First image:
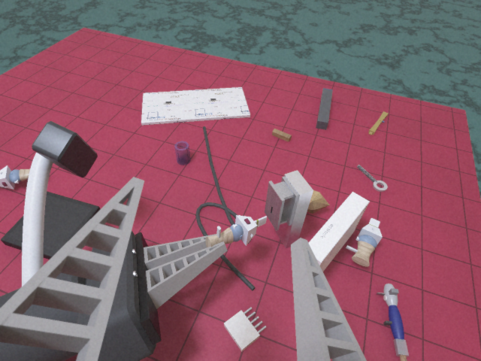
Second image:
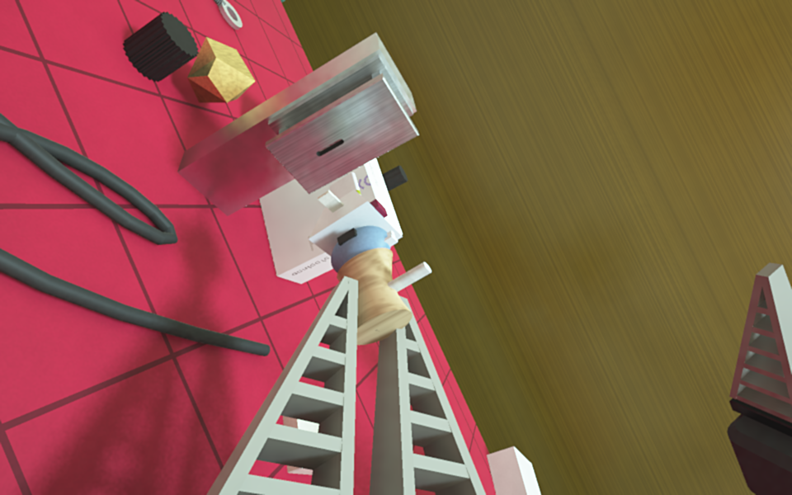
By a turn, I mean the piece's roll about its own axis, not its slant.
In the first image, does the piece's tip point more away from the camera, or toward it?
Away
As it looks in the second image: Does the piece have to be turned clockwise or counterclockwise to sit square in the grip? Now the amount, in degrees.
26.5° counterclockwise
